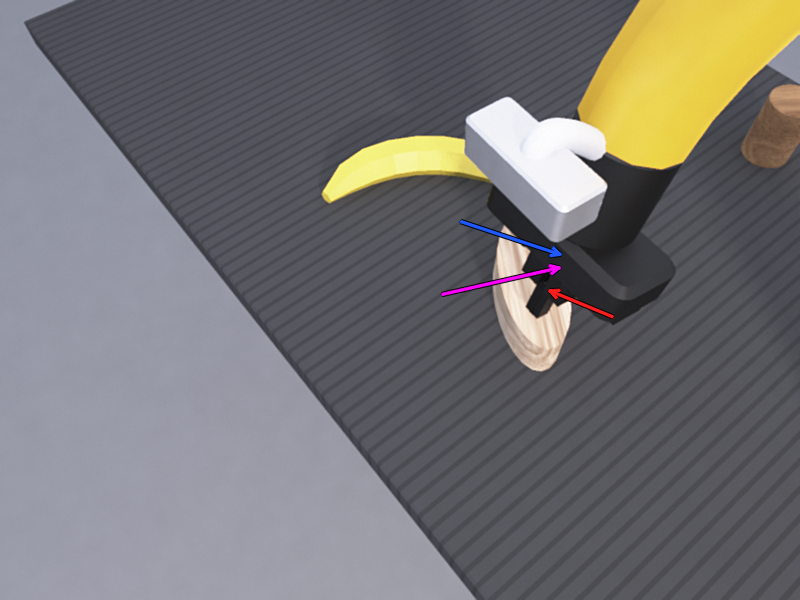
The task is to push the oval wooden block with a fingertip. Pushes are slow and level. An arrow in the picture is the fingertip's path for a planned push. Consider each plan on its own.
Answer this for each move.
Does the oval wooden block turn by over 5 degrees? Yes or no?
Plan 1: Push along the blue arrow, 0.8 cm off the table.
Yes
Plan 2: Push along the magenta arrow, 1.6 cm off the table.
Yes
